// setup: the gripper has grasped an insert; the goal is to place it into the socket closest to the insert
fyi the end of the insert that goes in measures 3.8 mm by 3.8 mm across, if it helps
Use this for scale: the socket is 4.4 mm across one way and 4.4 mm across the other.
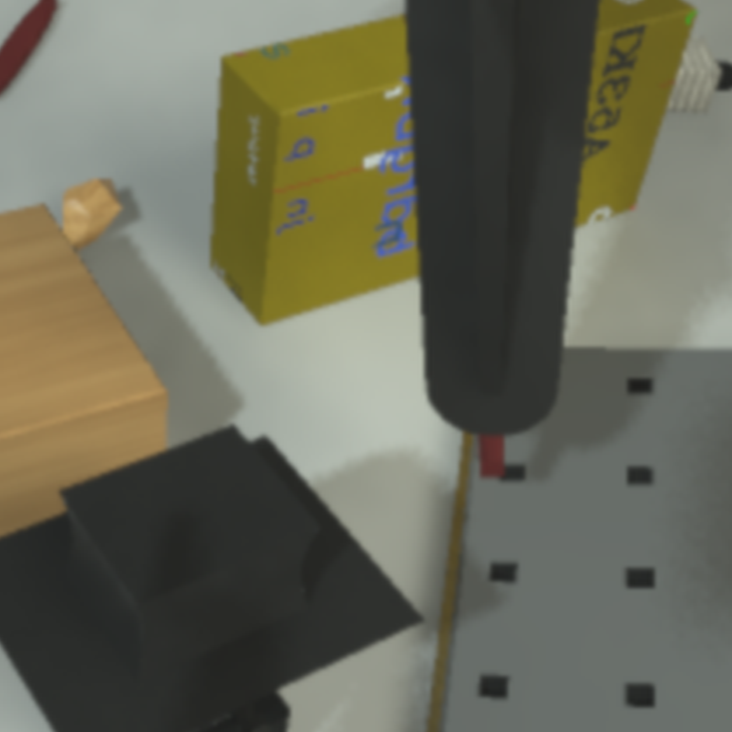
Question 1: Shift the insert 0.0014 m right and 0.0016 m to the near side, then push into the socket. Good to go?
No. That move goes the wrong way. Tilt the insert's tail end 11° to the far side, pivoting on its tip. Twist it 7° clockwise, as seen from its tail end. Shift the insert 0.0014 m right and 0.0016 m to the far side. Then guide it straight in.
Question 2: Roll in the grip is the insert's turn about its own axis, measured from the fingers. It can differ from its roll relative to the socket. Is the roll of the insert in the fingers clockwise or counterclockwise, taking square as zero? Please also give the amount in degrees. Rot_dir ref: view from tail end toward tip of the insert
Can't tell exactly from this view: probably between 37° clockwise and 12° counterclockwise. I'd look again from closer, or from another side.
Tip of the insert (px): (491, 468)
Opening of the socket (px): (503, 572)
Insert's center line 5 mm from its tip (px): (491, 449)
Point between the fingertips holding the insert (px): (493, 400)
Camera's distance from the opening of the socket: 24.5 cm
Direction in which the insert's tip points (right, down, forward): [0.17, 0.53, 0.83]
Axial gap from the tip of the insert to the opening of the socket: 0.0262 m
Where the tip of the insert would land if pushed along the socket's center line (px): (495, 579)
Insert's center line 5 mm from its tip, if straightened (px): (491, 444)
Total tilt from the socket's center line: 11°
